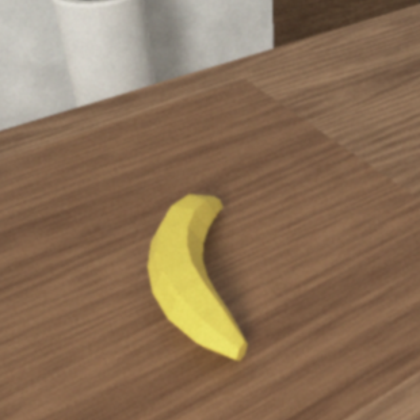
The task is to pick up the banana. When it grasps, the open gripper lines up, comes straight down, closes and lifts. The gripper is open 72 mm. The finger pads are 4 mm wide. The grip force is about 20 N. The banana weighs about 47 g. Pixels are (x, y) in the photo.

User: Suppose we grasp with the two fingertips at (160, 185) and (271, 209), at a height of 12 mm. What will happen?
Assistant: A finger catches its edge, and pushes it aside.
